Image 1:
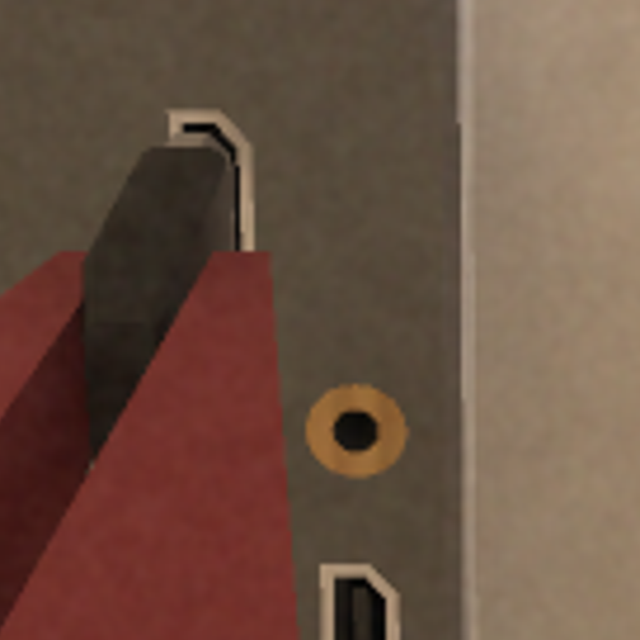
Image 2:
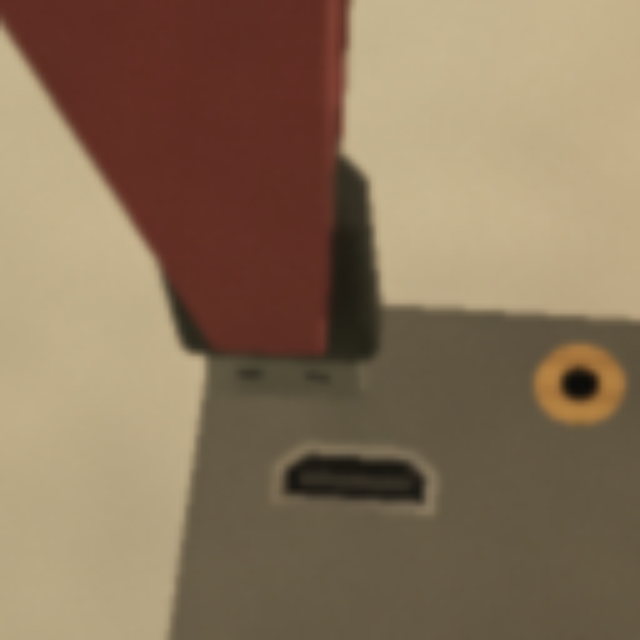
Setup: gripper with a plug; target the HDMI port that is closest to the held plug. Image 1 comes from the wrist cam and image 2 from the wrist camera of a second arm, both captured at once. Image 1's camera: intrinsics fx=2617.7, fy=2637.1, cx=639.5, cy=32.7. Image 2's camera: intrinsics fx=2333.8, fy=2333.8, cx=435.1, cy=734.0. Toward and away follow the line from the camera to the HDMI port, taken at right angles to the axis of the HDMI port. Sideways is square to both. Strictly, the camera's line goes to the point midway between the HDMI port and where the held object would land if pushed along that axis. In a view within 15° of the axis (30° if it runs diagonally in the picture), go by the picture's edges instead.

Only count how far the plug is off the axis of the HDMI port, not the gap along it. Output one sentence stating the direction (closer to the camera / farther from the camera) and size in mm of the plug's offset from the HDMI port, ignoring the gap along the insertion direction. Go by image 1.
The plug is 5.7 mm closer to the camera.
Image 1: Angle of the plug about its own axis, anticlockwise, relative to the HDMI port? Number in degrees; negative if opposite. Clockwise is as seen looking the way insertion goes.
1
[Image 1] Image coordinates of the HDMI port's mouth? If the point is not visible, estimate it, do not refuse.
(212,202)
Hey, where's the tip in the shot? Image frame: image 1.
(206,213)
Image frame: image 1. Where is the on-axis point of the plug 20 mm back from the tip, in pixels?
(163,312)
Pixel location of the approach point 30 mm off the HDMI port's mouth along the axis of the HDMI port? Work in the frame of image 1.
(151,344)
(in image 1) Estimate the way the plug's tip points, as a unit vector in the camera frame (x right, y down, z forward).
[0.00, -0.30, 0.95]
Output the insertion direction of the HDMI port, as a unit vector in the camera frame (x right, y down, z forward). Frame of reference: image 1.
[0.00, -0.30, 0.95]
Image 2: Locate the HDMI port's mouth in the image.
(354,477)
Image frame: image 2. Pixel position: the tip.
(290,376)
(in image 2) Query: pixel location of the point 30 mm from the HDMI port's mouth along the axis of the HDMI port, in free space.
(331,323)
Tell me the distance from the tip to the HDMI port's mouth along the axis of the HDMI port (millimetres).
15.9
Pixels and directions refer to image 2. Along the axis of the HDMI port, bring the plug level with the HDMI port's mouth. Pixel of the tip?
(305,454)
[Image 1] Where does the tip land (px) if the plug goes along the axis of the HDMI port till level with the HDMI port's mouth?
(235,145)
